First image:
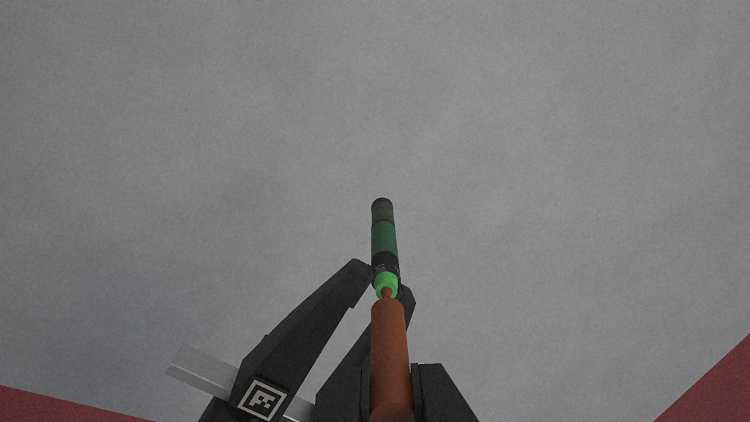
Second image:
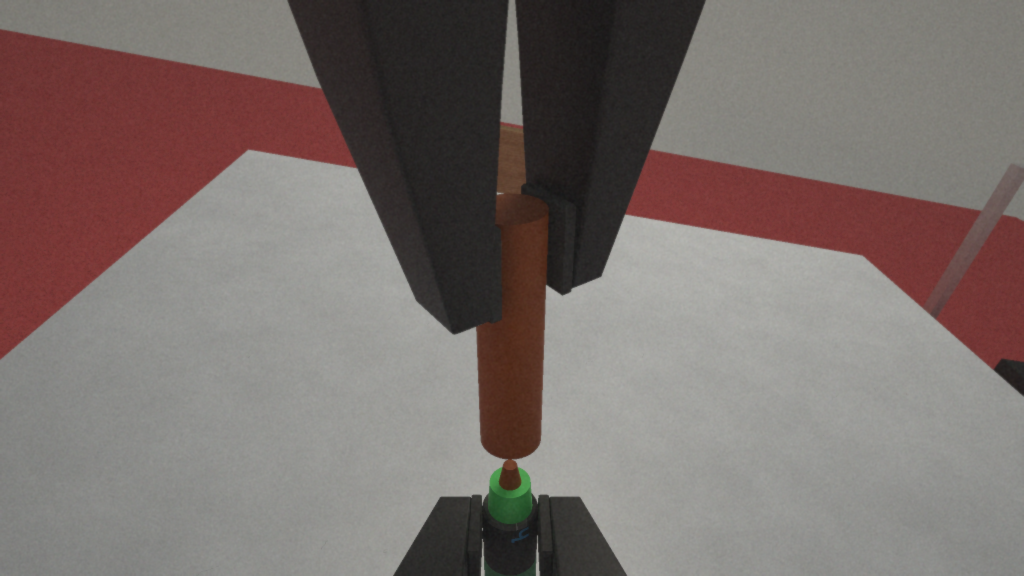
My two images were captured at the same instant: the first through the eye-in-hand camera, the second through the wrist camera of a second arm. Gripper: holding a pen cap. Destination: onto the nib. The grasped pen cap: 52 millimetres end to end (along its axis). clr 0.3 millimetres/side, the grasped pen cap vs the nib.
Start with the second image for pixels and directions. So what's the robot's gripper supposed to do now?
It's lined up and straight, so guide it straight on.
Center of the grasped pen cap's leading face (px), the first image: (387, 311)
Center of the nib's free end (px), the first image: (386, 298)
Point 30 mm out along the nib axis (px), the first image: (389, 347)
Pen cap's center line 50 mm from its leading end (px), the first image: (392, 414)
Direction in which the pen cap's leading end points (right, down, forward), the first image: [0.00, -0.38, 0.92]
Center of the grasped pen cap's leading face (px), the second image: (510, 437)
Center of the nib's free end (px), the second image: (510, 464)
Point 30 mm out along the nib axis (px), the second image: (510, 353)
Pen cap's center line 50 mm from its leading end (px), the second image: (510, 218)
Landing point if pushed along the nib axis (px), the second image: (510, 465)
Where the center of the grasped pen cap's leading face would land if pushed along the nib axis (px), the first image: (386, 299)
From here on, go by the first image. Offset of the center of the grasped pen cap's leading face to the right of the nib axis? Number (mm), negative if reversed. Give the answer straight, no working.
0.0
